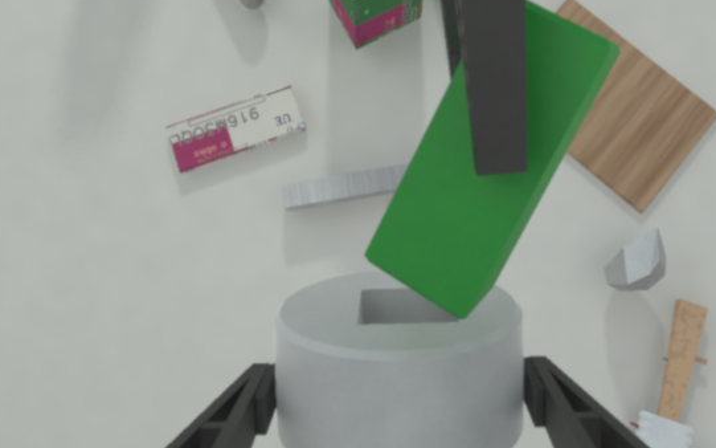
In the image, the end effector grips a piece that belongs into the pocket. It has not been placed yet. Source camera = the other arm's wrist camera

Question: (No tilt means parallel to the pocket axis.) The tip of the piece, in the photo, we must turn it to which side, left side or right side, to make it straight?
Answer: right
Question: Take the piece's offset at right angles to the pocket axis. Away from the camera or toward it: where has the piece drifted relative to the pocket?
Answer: Toward it
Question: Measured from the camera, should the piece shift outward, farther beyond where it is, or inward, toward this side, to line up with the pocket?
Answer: Outward
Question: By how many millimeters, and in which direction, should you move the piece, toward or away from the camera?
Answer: 16.7 mm away from the camera
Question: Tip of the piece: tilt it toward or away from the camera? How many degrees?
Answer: Toward, 7°
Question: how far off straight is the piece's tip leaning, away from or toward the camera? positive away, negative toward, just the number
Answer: +7°
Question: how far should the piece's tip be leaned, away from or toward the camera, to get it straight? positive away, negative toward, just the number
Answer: -7°
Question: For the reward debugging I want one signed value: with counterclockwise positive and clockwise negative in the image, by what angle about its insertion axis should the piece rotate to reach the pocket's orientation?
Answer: 21°
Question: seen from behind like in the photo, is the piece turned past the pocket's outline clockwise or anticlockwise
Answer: clockwise
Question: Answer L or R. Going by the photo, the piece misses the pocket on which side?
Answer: R
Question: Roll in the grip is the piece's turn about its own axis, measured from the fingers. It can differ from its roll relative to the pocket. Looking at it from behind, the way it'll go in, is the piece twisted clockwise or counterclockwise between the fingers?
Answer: clockwise
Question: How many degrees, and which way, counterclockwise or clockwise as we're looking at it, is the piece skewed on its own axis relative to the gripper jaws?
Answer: 19 degrees clockwise
